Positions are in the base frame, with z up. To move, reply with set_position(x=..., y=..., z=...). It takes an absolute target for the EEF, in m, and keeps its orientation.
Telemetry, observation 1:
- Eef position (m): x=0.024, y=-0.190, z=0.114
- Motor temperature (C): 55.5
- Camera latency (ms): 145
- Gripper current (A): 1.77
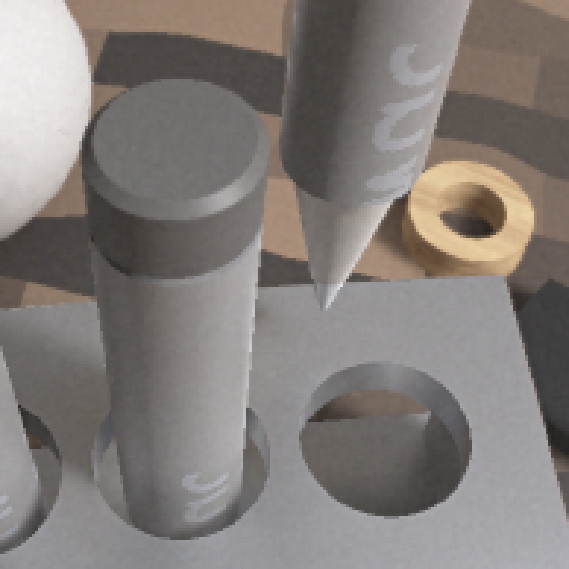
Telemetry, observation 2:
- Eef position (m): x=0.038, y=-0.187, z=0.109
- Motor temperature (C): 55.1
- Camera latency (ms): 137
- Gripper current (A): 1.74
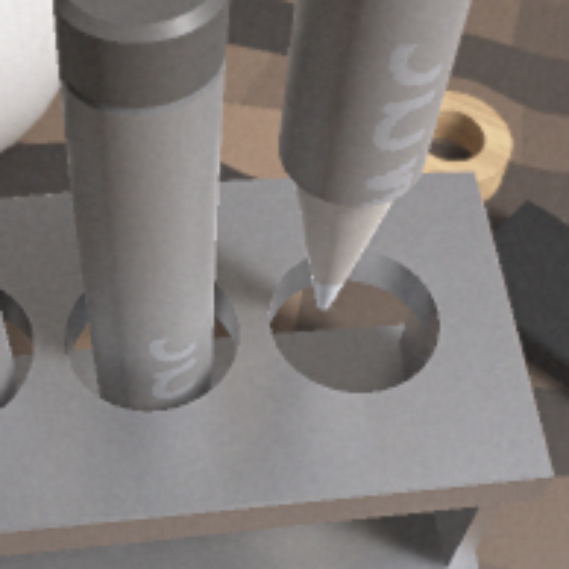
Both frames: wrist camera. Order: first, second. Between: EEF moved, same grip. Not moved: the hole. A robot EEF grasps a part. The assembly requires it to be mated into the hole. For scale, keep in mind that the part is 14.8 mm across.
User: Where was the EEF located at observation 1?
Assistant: x=0.024, y=-0.190, z=0.114
